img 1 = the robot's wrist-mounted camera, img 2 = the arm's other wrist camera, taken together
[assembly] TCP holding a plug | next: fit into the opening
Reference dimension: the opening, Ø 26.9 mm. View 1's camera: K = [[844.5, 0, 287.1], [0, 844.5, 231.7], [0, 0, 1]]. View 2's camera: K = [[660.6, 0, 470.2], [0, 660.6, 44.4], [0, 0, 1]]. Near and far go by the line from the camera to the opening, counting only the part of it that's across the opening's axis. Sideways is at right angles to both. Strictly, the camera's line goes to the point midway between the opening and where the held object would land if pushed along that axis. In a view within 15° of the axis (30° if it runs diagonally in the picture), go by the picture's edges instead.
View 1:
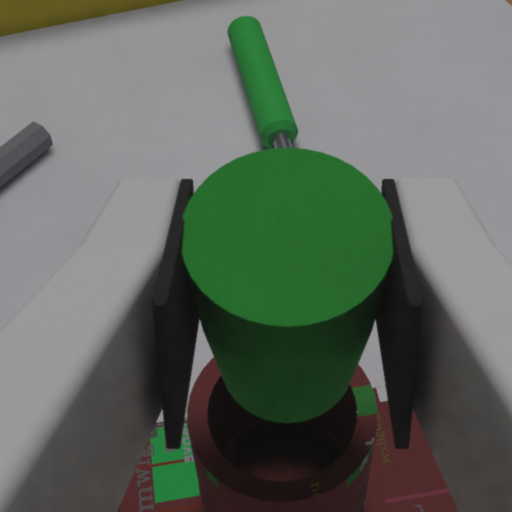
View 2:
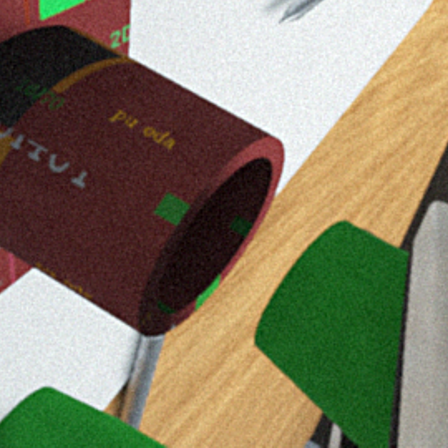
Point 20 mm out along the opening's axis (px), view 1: (281, 348)
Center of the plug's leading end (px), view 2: (305, 282)
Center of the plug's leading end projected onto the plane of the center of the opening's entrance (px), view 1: (287, 405)
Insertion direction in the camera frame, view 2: [-0.89, -0.44, 0.14]
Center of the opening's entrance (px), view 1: (282, 409)
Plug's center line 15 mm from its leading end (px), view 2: (382, 338)
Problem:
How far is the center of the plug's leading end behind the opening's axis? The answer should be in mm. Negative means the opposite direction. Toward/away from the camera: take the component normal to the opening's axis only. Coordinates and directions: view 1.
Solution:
1
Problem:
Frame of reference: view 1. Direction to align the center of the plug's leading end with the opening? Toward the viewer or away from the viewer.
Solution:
Toward
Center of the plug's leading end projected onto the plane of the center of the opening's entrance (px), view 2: (223, 234)
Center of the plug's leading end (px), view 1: (287, 359)
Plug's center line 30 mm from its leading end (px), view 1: (287, 263)
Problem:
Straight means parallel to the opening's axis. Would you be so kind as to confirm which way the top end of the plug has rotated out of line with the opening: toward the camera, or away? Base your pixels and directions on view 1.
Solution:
Toward
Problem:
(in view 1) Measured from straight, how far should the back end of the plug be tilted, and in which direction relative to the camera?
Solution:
6.7°, away from the camera
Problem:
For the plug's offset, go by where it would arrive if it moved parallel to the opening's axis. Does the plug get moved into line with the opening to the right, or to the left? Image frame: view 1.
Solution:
left
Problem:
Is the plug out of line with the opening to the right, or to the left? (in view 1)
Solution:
right
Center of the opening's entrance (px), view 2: (220, 233)
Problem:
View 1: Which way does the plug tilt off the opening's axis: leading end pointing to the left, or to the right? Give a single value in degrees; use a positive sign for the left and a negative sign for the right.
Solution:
0.1
